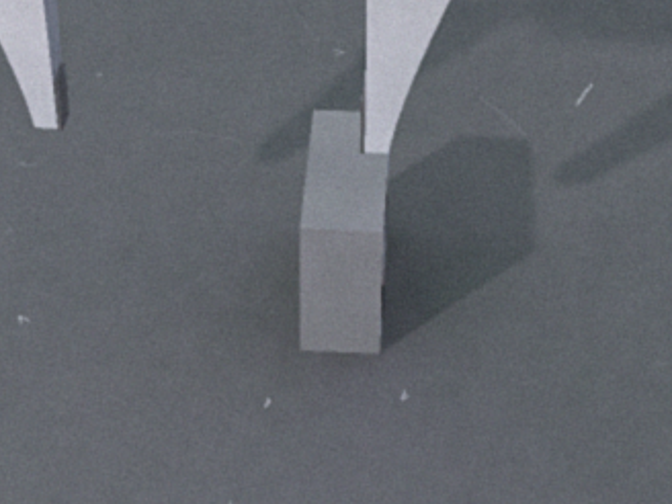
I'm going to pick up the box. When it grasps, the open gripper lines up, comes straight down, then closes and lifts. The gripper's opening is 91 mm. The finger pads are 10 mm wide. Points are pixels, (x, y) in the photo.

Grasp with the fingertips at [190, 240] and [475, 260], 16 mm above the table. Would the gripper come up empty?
No
